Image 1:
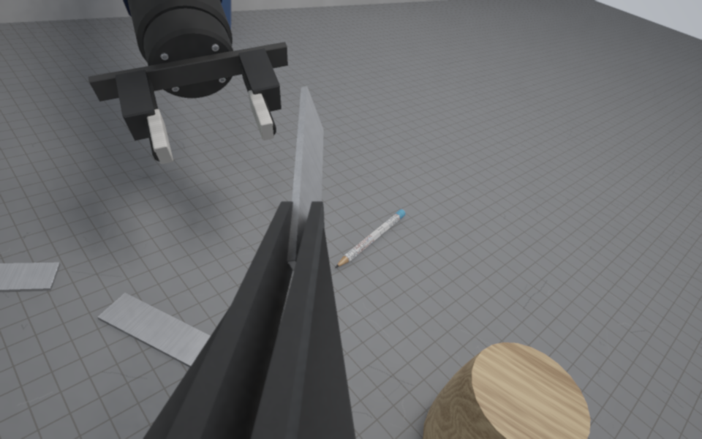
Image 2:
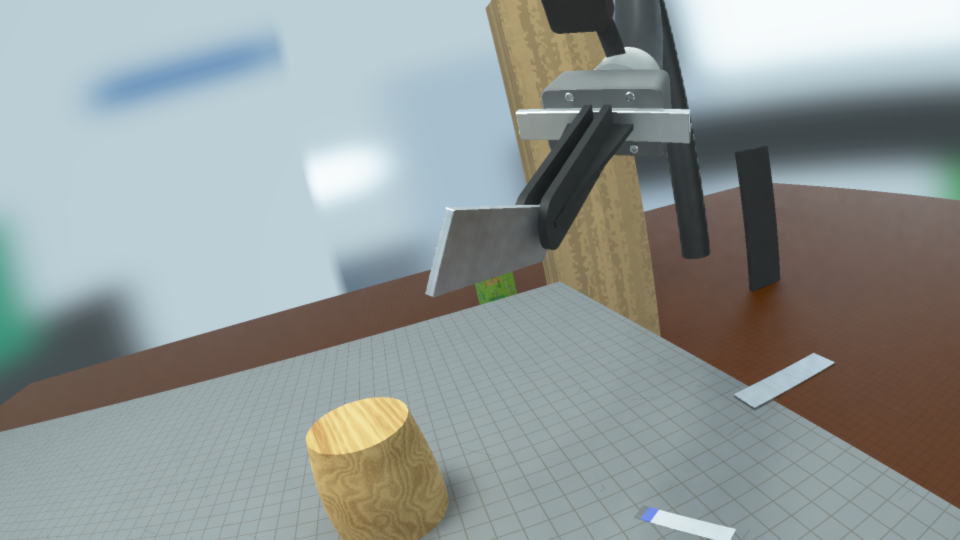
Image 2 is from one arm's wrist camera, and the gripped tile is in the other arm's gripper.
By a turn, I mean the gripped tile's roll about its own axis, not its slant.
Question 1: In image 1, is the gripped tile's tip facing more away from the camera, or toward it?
away

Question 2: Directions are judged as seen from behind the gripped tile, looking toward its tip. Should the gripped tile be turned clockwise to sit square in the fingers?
yes

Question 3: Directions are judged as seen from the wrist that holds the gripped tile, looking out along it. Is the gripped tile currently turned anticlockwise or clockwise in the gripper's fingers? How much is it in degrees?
anticlockwise, 14.0 degrees

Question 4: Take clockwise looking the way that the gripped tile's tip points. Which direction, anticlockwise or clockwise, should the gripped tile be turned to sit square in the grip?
clockwise
